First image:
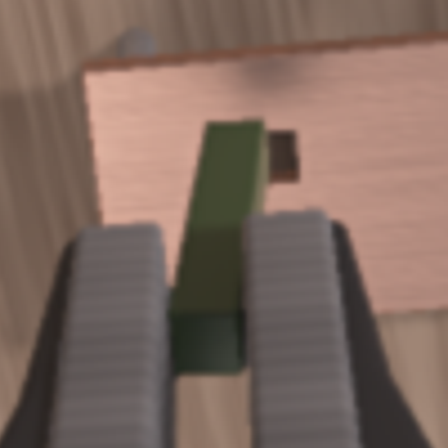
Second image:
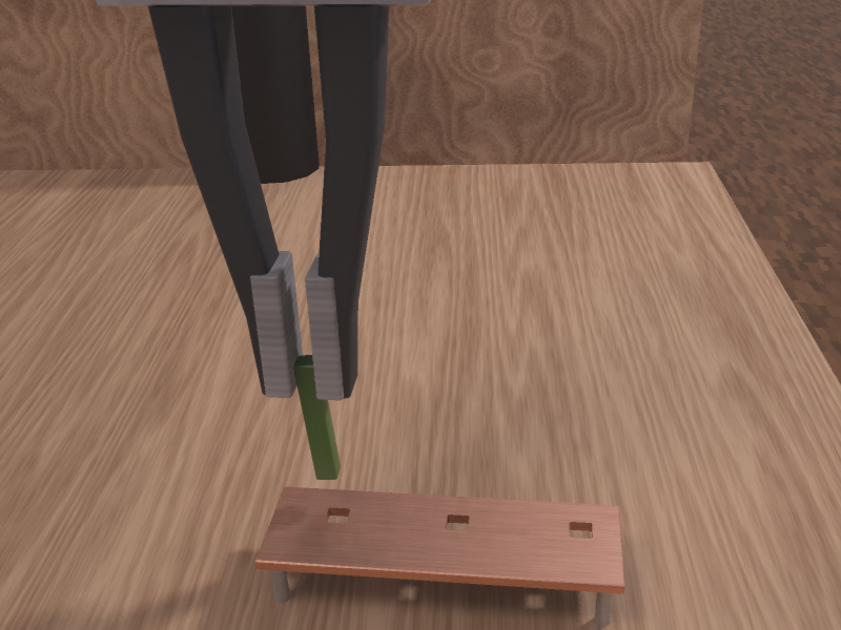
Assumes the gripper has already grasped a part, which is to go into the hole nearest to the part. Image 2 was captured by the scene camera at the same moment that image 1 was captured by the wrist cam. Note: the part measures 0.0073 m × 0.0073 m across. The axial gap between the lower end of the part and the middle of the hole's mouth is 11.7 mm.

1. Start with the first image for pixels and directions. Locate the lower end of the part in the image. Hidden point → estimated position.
[237, 146]
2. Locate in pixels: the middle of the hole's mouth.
[269, 158]
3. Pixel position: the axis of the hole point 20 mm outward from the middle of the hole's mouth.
[274, 231]
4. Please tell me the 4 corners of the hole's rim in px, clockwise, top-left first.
[236, 133], [297, 128], [301, 182], [241, 187]
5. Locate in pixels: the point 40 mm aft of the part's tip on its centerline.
[209, 316]
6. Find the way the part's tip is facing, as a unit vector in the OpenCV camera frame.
[0.10, -0.42, 0.90]
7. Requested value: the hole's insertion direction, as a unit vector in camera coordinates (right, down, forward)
[0.01, -0.42, 0.91]
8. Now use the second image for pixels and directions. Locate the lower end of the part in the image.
[328, 474]
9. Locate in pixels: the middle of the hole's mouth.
[337, 515]
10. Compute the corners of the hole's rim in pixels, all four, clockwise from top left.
[328, 507], [350, 508], [346, 523], [324, 522]
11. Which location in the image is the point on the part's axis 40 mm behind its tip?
[309, 375]
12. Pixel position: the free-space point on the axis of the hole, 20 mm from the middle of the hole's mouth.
[333, 468]
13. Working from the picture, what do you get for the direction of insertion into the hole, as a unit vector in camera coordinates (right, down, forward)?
[0.03, 0.87, 0.49]
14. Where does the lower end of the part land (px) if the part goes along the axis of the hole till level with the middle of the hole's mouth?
[331, 500]
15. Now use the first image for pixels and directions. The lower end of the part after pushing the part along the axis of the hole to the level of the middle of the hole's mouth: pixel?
[235, 106]
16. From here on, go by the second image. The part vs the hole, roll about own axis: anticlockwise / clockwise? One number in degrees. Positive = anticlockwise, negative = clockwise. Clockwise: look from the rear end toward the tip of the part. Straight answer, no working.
0
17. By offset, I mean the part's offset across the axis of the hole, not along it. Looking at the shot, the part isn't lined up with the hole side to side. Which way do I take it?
Right
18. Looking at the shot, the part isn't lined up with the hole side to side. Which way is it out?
Left
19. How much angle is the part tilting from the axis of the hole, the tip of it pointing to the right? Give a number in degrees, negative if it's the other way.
5
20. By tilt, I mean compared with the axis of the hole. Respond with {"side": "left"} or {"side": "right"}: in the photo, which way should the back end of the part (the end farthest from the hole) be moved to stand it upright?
{"side": "right"}
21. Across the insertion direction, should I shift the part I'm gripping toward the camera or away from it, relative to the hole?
I should shift it toward the camera.
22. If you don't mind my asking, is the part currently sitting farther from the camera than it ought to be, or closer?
farther
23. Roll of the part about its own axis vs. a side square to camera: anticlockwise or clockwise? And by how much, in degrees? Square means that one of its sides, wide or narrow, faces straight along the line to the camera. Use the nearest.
clockwise, 19°
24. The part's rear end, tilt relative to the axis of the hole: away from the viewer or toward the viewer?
away
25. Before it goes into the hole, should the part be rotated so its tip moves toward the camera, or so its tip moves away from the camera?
It should be rotated so its tip moves away from the camera.
